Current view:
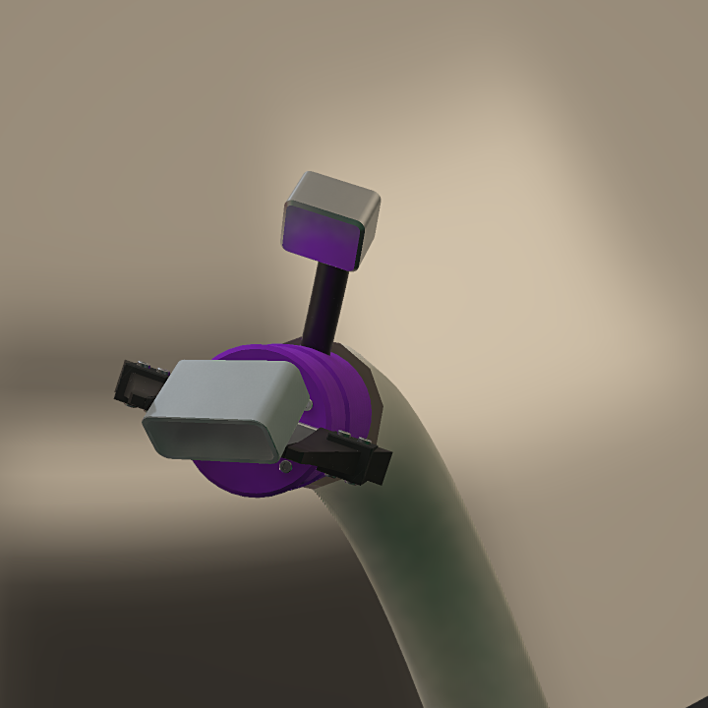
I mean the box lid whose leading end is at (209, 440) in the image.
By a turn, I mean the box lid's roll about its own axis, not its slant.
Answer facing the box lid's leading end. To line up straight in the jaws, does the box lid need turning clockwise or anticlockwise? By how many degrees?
Clockwise, 24°
